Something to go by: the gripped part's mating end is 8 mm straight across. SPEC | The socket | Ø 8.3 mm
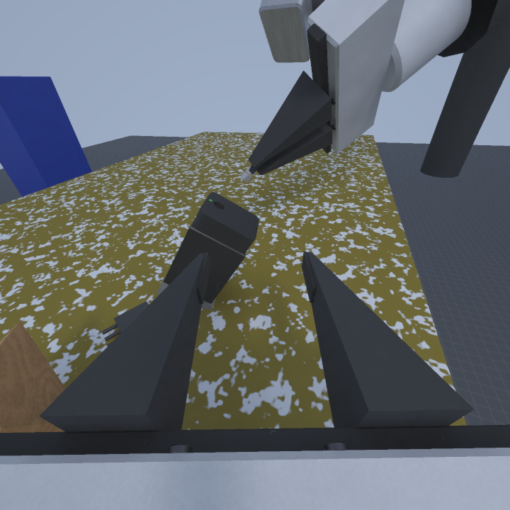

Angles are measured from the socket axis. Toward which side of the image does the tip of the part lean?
Left
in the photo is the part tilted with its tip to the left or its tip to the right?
left
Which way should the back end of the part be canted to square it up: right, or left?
It should be canted left.
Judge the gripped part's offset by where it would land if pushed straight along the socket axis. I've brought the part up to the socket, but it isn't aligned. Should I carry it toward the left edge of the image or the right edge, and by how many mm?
The left edge, 7.2 mm
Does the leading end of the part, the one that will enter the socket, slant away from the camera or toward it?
toward
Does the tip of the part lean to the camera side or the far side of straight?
It leans to the camera side, by 21°.
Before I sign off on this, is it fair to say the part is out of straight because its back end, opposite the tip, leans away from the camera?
Yes
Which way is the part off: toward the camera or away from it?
Away from the camera, 55.0 mm.
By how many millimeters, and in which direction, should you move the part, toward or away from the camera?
55.0 mm toward the camera
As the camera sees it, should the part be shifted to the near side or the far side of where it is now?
the near side
